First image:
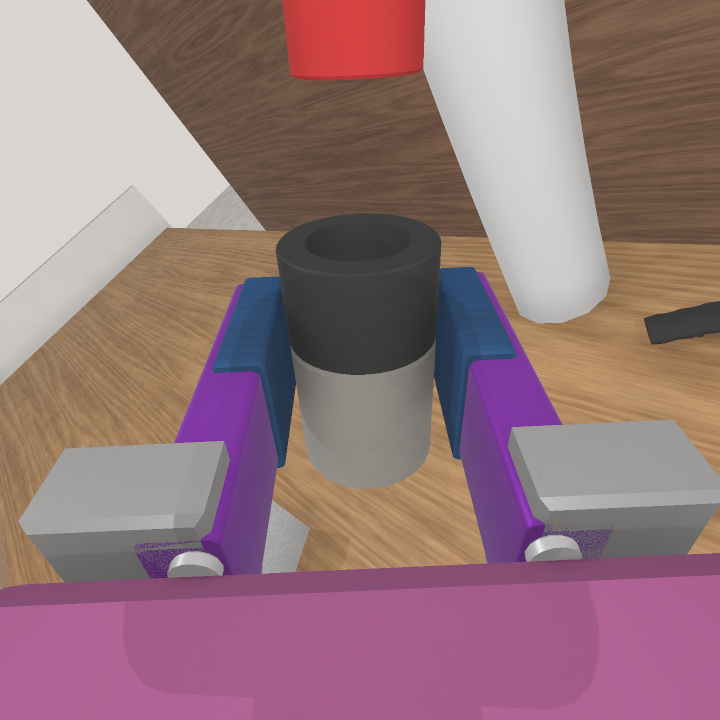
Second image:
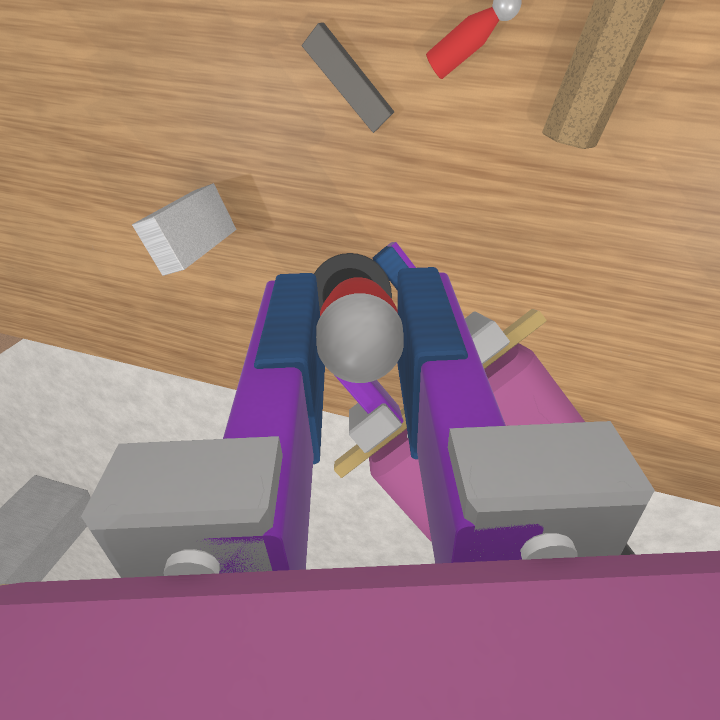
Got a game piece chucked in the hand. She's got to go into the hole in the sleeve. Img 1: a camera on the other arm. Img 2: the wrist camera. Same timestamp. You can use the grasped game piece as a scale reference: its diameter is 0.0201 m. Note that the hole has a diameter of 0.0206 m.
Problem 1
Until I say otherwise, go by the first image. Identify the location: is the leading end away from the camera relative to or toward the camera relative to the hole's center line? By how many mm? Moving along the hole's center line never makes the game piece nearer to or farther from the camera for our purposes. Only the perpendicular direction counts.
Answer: toward, 3.4 mm

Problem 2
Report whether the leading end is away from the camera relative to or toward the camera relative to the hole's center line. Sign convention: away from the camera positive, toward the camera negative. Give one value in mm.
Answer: -3.4
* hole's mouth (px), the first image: [358, 239]
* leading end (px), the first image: [356, 74]
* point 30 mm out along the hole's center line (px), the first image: [348, 52]
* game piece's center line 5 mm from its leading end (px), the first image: [355, 34]
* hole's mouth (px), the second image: [349, 296]
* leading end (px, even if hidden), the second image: [358, 309]
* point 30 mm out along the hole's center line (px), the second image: [348, 304]
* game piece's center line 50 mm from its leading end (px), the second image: [359, 333]
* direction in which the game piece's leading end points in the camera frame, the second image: [-0.01, -0.21, 0.98]
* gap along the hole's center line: 27.3 mm
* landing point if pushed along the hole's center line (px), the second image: [357, 301]
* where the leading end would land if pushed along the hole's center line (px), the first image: [364, 245]
